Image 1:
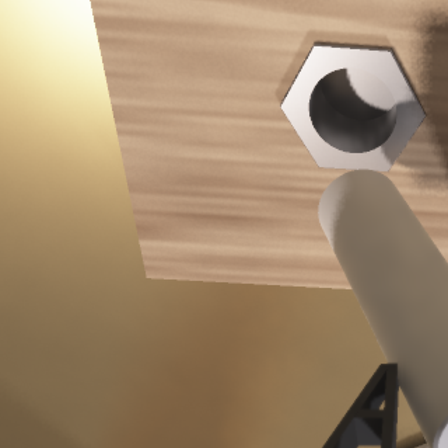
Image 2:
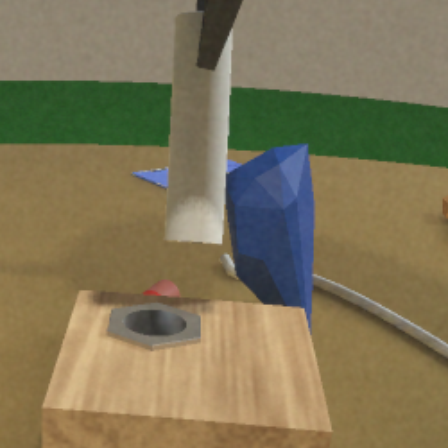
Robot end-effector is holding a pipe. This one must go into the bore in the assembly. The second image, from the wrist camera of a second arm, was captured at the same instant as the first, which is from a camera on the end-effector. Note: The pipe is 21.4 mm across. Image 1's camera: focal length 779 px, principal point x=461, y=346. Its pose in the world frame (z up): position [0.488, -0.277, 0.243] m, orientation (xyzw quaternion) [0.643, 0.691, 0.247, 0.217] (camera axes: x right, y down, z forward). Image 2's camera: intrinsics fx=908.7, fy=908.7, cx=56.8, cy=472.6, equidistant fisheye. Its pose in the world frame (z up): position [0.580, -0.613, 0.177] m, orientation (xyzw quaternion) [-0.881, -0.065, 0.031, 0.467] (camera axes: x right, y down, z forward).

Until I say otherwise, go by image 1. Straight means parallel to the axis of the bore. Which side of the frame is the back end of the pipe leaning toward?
Right

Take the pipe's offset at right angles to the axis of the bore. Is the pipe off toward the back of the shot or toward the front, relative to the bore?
Toward the back

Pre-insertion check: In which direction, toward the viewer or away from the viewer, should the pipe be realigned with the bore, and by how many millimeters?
Toward the viewer, 11.1 mm
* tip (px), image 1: x=359, y=208
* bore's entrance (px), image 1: x=353, y=112
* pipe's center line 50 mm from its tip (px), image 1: x=424, y=320
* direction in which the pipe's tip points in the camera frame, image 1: [-0.37, -0.59, 0.72]
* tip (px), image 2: x=193, y=242
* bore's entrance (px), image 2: x=154, y=322
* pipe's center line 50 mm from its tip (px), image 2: x=200, y=109
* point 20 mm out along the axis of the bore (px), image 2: x=157, y=273
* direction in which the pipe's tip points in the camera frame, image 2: [-0.05, 0.97, 0.24]
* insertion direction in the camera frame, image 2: [-0.01, 0.83, 0.56]
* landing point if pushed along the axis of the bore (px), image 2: x=187, y=320
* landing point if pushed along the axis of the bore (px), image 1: x=369, y=154

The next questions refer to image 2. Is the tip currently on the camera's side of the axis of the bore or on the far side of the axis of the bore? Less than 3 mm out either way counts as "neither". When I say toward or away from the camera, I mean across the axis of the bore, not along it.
far side

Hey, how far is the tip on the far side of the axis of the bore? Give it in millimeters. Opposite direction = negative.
4.5
